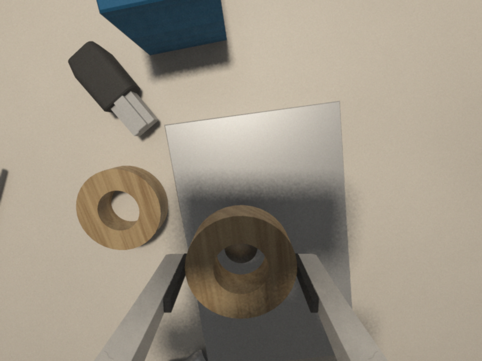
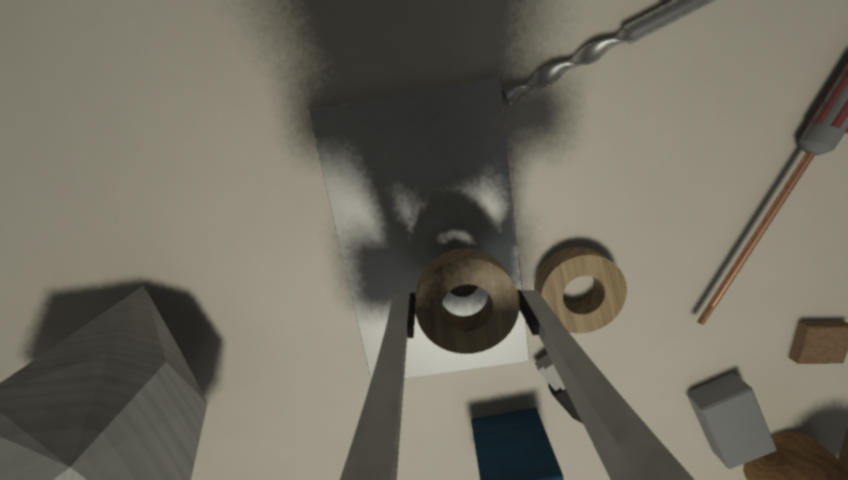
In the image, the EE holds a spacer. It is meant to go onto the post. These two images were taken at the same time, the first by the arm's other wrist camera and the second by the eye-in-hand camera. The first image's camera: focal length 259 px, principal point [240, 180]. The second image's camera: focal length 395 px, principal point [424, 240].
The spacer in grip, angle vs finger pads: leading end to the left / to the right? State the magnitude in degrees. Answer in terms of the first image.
0 degrees
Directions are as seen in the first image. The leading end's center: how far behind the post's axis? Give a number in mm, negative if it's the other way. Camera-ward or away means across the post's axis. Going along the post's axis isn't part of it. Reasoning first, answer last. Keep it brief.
The first image: leading end at [241, 252], post at [240, 248]
The second image: leading end at [464, 294], post at [462, 281]
Let g be the gap along the axis, d the offset away from the first image's camera, and s the offset to the right in the first image
s ≈ 0.0 mm
In the first image it looks 1.6 mm out along the axis: 0.43 g + 0.9 d = 1.6
In the second image it looks 4.8 mm out along the axis: 0.39 g - 0.9 d - 0.19 s = 4.8
Solving: g = 7.8 mm, d = -2.0 mm
=> -2.0
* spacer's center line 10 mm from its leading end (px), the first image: [241, 265]
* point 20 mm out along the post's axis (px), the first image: [240, 274]
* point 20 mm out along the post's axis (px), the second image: [467, 303]
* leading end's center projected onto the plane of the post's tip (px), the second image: [462, 286]
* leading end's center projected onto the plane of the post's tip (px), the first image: [241, 243]
